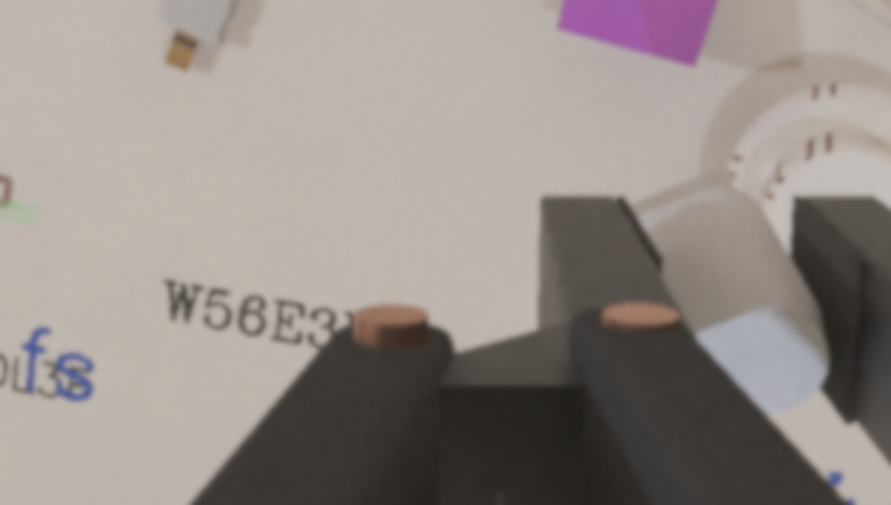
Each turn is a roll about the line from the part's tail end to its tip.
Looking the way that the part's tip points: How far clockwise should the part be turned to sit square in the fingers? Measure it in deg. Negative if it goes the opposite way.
+24

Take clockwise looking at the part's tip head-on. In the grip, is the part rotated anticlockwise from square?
no
